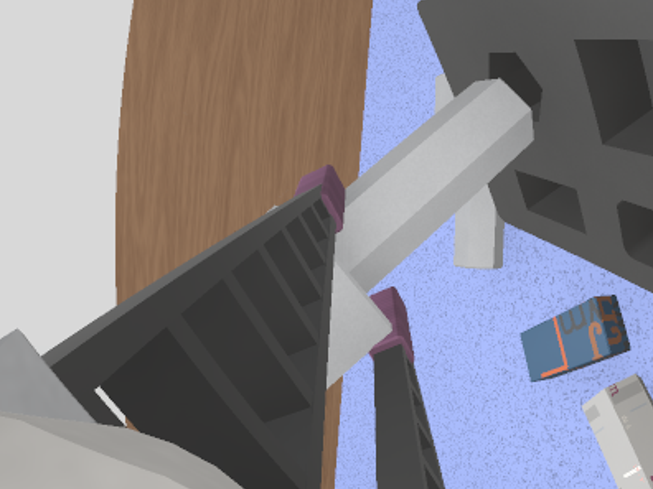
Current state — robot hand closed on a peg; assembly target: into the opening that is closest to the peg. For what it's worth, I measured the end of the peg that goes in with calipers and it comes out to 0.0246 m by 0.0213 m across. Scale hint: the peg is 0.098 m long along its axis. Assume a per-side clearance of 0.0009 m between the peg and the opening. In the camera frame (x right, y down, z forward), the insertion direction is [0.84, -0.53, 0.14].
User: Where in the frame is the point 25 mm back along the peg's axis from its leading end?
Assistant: (448, 158)
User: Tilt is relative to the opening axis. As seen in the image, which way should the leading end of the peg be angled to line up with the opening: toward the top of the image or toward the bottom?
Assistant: bottom
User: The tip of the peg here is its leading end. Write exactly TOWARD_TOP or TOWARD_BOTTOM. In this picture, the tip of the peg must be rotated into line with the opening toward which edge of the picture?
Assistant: TOWARD_BOTTOM
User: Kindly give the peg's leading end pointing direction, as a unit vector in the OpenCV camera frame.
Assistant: [0.74, -0.66, 0.12]
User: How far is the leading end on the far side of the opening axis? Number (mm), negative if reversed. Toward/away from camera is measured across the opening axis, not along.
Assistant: -4
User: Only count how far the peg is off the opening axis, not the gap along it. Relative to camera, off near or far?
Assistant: Near
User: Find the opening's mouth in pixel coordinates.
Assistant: (513, 86)
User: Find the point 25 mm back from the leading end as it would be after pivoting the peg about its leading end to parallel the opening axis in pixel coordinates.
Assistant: (440, 147)
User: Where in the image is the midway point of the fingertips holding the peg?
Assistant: (356, 247)
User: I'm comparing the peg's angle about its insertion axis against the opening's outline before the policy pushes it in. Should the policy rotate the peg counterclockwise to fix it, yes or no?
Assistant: No.
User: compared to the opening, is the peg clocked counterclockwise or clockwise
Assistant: counterclockwise
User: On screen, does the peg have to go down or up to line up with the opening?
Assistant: Up
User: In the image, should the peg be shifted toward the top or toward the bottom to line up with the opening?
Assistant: Toward the top
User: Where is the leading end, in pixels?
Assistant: (506, 108)
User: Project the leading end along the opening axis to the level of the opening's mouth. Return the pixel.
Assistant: (527, 96)
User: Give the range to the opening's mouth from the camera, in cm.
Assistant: 15.8 cm
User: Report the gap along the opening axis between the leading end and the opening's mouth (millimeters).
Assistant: 9
